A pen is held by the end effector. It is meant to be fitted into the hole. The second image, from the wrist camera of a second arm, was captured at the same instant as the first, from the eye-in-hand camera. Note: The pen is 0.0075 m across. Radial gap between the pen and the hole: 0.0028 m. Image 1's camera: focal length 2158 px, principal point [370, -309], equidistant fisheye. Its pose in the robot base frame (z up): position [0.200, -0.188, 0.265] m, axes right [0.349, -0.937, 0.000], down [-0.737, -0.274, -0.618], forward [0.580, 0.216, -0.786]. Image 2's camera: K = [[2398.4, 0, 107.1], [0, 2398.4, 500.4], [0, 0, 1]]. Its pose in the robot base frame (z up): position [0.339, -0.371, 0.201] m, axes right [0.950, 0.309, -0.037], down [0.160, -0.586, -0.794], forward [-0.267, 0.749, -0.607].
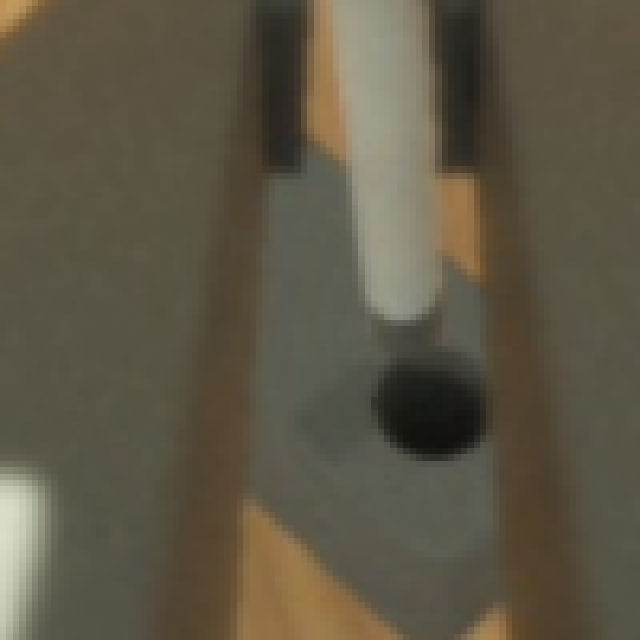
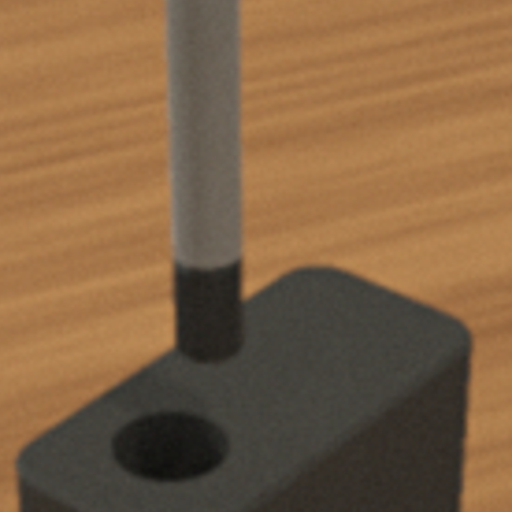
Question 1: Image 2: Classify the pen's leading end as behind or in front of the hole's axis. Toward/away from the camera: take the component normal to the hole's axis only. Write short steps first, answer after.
Image 2: bottom at [209, 351], hole at [170, 446]
Image 1: bottom at [405, 328], hole at [434, 403]
Let g be the gap along the axis, d the offset away from image 2's camera, and s the offset to the right in image 2
s ≈ 4.5 mm
In image 2 it looks 10.2 mm out along the axis: 0.81 g + 0.59 d - 0.01 s = 10.2
In image 1 it looks -3.6 mm across the axis (right is positive): -1.0 d - 0.03 s = -3.6
Solving: g = 10.1 mm, d = 3.5 mm
Answer: Behind
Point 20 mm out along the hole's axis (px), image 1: [439, 336]
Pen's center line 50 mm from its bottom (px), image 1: [387, 112]
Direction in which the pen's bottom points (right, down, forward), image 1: [0.04, 0.62, 0.79]
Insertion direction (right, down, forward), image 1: [0.00, 0.62, 0.79]
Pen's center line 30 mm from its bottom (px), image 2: [204, 98]
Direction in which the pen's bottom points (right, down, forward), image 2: [0.04, 0.82, 0.57]
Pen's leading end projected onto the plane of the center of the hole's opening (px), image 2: [210, 427]
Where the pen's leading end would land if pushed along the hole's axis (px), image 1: [404, 362]
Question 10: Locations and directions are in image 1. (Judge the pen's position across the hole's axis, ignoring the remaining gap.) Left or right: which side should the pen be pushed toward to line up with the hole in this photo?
right
